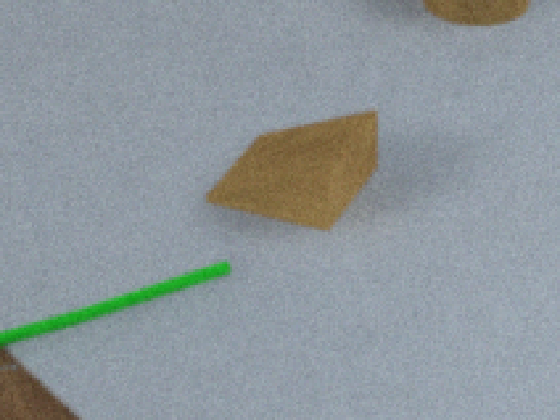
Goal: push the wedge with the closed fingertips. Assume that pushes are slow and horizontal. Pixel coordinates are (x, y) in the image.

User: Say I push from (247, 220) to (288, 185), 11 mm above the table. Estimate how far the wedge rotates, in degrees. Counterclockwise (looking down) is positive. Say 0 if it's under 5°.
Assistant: 0
